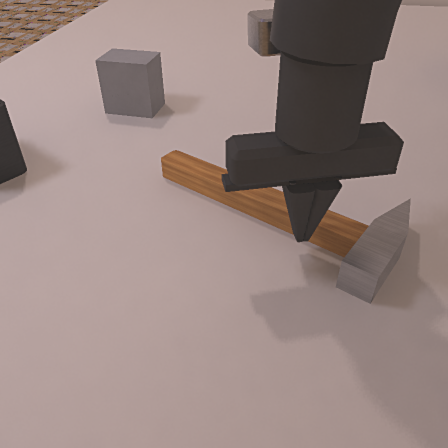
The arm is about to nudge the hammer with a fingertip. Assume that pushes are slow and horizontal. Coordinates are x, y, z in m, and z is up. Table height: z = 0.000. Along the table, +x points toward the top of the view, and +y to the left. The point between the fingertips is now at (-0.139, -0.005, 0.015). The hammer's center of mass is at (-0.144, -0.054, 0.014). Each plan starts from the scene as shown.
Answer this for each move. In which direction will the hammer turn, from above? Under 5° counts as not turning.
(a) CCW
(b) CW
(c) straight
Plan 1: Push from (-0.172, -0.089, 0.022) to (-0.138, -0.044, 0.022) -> c
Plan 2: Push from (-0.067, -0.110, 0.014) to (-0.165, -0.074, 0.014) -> b
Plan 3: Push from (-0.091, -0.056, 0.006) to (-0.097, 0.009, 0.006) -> a
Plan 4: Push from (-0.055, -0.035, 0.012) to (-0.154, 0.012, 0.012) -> a
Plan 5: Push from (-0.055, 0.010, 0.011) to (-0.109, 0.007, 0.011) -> a
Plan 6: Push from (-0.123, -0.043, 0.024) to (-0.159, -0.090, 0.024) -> b
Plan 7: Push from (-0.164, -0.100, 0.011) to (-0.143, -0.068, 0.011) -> a
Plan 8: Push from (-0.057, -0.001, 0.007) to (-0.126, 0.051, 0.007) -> a
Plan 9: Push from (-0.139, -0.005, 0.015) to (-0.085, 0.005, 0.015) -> b
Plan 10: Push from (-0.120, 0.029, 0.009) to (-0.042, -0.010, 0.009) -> b
